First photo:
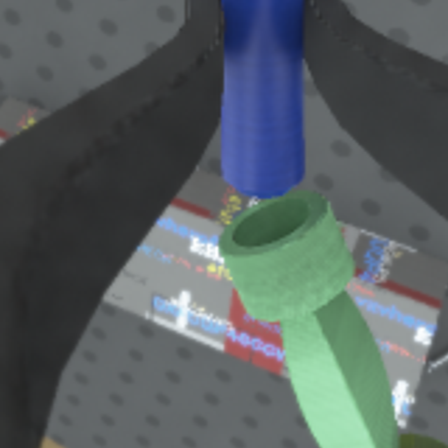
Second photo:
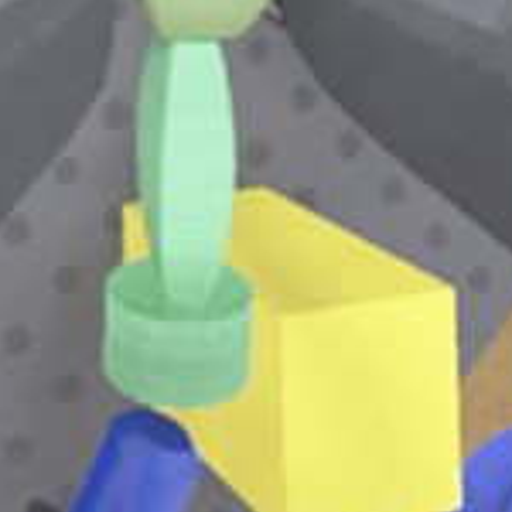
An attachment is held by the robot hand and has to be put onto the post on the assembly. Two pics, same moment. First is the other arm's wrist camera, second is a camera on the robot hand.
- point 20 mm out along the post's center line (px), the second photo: (250, 244)
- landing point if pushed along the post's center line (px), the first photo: (271, 180)
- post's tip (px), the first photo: (263, 185)
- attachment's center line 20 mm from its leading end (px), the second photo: (183, 166)
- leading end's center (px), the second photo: (177, 370)
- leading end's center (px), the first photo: (271, 222)
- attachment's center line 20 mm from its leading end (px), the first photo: (337, 369)
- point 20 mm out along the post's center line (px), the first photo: (265, 343)

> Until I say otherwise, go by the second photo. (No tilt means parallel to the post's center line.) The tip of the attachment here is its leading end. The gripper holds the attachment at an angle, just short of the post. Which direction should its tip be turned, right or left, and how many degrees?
Left, 21 degrees

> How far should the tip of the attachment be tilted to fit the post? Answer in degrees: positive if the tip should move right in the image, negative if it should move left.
-21°
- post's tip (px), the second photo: (163, 430)
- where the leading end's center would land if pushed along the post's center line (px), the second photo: (155, 418)

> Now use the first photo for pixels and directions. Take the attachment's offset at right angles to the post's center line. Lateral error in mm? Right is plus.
1 mm

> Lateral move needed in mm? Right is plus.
-1 mm
